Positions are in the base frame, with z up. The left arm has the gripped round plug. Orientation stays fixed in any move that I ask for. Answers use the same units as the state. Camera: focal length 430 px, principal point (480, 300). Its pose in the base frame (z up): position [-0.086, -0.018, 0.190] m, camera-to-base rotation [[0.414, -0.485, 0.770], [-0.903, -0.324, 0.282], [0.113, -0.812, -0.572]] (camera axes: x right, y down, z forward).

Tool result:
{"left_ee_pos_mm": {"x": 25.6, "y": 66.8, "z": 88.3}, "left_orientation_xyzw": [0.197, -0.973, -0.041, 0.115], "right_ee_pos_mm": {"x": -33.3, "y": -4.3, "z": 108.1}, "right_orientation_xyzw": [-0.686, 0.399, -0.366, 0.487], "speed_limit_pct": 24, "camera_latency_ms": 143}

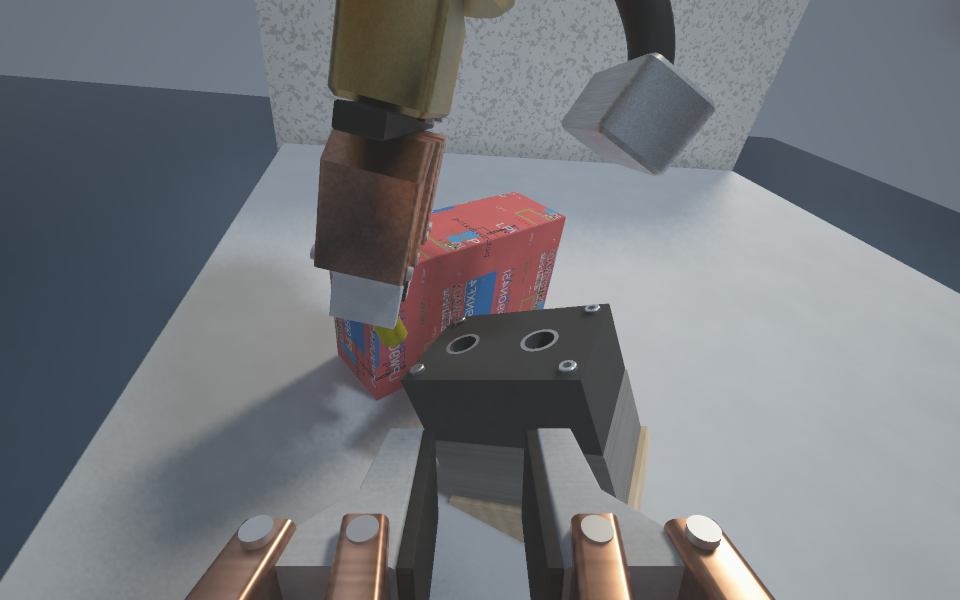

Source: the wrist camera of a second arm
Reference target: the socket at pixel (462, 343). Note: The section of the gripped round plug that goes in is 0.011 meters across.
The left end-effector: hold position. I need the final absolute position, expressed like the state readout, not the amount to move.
{"x": 25.6, "y": 66.8, "z": 88.3}
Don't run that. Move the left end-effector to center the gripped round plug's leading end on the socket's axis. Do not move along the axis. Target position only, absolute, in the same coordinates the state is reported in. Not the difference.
{"x": 38.8, "y": 48.3, "z": 98.1}
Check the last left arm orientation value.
[0.197, -0.973, -0.041, 0.115]
